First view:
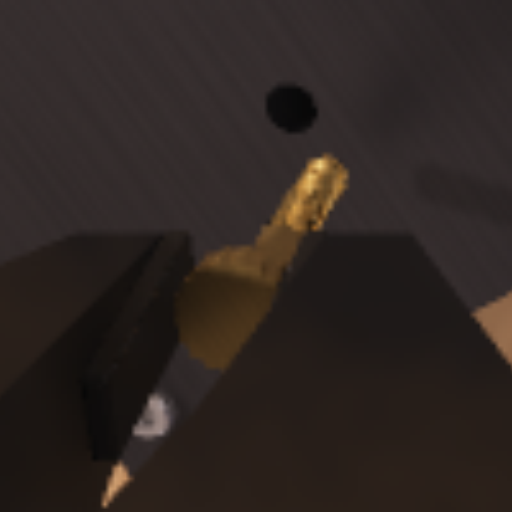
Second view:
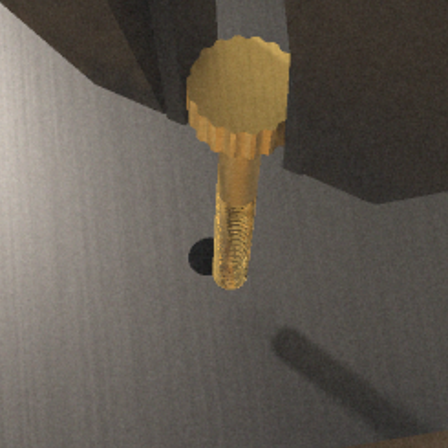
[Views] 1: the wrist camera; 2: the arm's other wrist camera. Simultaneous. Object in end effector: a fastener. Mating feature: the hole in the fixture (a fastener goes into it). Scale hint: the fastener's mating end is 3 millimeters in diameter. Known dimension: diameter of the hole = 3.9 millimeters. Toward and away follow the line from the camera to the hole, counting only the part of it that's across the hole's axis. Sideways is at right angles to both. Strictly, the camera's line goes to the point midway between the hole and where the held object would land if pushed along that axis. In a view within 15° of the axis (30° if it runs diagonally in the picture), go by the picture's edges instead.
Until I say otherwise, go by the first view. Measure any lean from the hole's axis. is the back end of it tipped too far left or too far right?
right

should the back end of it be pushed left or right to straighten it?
left

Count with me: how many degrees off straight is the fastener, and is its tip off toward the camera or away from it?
11 degrees, away from the camera.

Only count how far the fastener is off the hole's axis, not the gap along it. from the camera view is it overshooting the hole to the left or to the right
to the right

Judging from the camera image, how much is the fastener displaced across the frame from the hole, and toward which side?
5.1 mm toward the right

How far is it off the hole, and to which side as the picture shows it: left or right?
5.1 mm to the right
